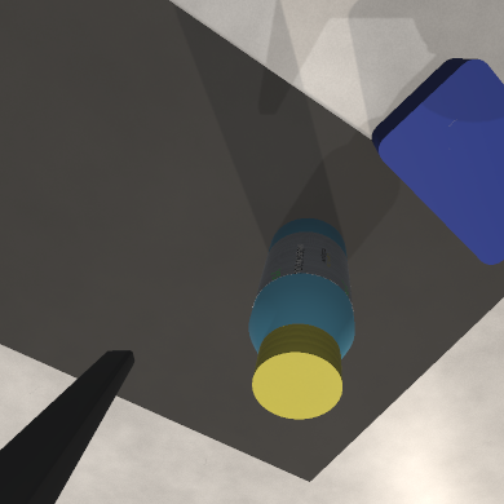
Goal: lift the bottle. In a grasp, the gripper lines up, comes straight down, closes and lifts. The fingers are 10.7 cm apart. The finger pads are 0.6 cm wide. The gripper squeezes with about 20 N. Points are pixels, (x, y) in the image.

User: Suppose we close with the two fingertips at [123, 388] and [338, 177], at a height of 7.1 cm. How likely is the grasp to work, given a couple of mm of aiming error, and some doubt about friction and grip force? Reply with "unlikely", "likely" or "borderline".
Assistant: unlikely
